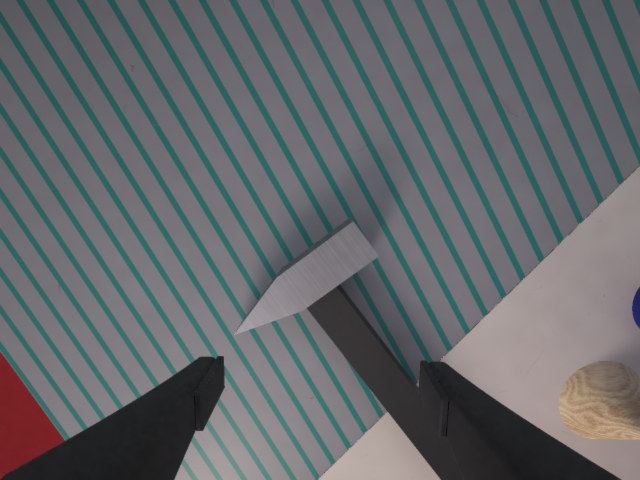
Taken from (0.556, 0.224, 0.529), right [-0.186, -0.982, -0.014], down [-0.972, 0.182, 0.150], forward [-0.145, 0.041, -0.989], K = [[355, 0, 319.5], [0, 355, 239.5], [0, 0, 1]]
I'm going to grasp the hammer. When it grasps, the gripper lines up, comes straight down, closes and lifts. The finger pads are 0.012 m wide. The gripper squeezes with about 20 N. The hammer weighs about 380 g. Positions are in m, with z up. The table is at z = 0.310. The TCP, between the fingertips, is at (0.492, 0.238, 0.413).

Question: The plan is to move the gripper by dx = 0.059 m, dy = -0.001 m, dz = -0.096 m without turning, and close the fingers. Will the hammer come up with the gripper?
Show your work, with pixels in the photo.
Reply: Open fingertips: (249, 196) and (364, 198)
Their height above the table: 0.007 m
Way in: clear.
Between the pads: nothing. They close 0.006 m to the side of it.
Answer: No.
